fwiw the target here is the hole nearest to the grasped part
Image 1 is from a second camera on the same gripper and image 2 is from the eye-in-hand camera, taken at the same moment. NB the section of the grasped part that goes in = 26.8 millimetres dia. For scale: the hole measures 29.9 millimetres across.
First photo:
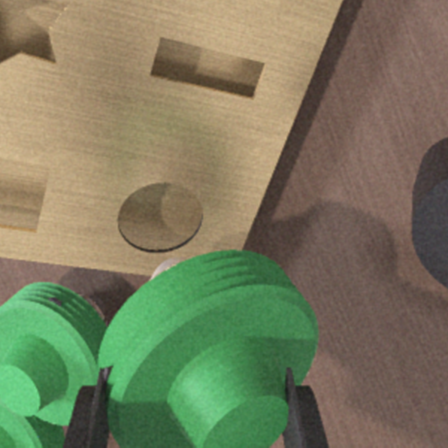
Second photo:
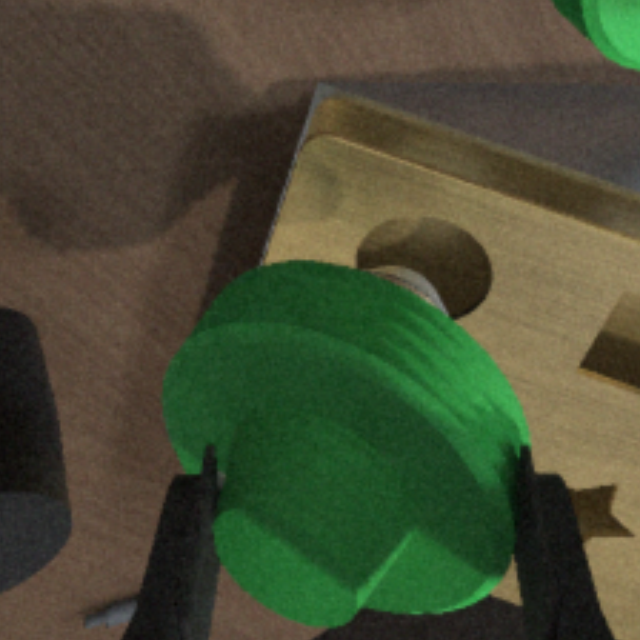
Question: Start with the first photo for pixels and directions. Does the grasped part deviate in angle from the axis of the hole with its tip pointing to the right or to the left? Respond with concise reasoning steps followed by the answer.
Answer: Tip at x=173, y=275
50 mm back along its center line: x=243, y=425
If it were straight, that would be at x=197, y=438
The difference has a component of 47.5 px to the right
At about 4.39 px/mm, that's 47.5 / 4.39 = 10.8 mm
Its tail end leans asin(10.8 / 50) = 12° that way, so its tip points to the left
So: left

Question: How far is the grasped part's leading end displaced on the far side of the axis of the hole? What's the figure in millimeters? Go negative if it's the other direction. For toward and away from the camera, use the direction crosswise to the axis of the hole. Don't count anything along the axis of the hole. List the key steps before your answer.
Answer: The first photo: tip at x=173, y=275, hole at x=160, y=219
The second photo: tip at x=403, y=296, hole at x=422, y=271
Let g be the gap along the axis, d the offset away from the first photo's camera, and s the offset to the right in the first photo
s ≈ 1.8 mm
In the first photo it looks 17.9 mm out along the axis: 0.61 g + 0.79 d - 0.01 s = 17.9
In the second photo it looks 5.1 mm out along the axis: 0.68 g - 0.72 d + 0.11 s = 5.1
Solving: g = 17.2 mm, d = 9.4 mm
So: 9.4
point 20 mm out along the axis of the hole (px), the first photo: x=166, y=259
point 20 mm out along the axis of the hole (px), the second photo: x=414, y=345
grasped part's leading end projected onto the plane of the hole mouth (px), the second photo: x=411, y=236
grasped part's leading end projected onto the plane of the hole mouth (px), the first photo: x=168, y=239

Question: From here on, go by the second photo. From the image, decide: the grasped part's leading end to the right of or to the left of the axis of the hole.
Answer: left
